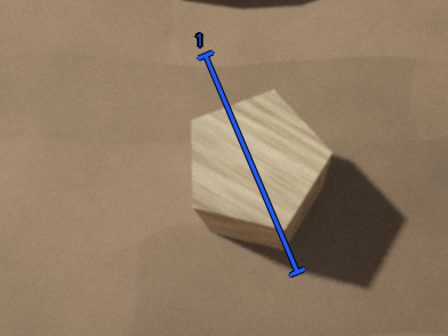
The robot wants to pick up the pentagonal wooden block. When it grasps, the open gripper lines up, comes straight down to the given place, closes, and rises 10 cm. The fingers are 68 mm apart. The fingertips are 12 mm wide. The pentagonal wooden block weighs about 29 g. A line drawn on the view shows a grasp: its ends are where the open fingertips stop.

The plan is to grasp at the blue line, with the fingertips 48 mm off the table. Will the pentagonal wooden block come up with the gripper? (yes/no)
no
